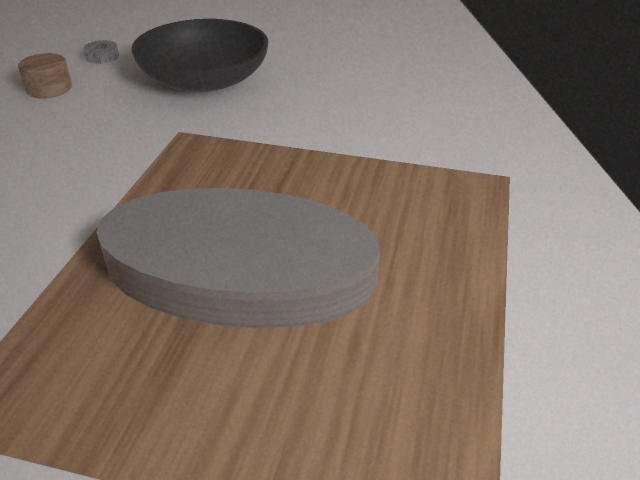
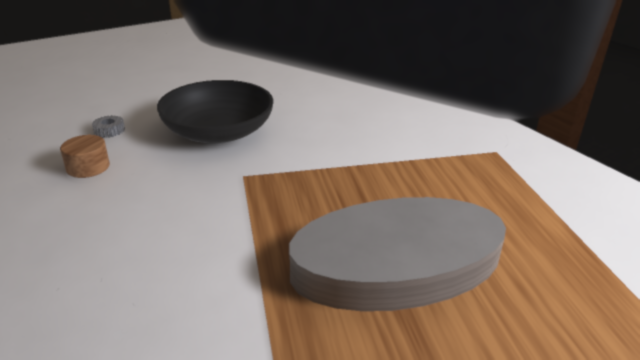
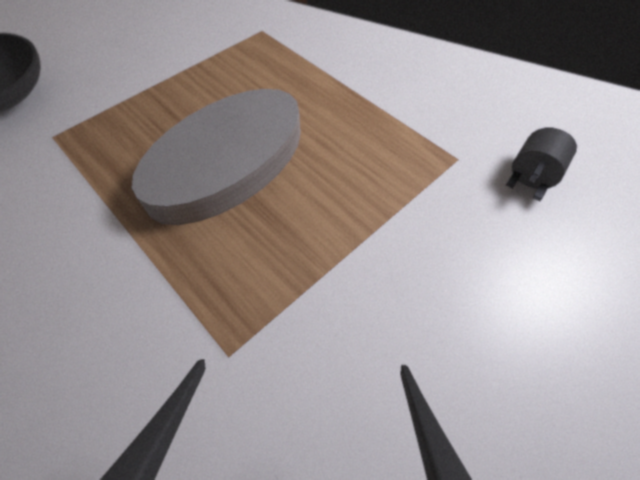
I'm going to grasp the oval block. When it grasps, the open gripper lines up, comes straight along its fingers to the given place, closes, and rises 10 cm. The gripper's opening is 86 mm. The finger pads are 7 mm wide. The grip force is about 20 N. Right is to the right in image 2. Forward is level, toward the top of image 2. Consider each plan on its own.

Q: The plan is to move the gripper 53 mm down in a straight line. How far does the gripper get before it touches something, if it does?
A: All the way

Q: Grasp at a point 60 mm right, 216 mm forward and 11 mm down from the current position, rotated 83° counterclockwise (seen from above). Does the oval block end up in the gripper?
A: No.

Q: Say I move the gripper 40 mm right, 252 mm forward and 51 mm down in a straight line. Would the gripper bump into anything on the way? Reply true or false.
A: true
